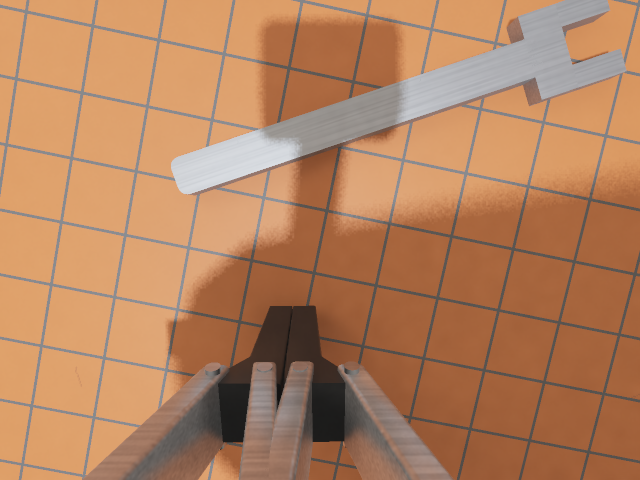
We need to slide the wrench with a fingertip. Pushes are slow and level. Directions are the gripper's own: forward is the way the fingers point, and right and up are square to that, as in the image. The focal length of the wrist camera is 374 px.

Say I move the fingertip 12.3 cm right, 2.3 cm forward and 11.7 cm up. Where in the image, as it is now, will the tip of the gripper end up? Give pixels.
(593, 36)

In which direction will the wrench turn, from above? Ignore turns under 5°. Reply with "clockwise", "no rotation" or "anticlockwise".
anticlockwise

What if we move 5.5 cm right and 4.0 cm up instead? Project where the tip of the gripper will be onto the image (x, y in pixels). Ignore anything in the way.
(430, 236)
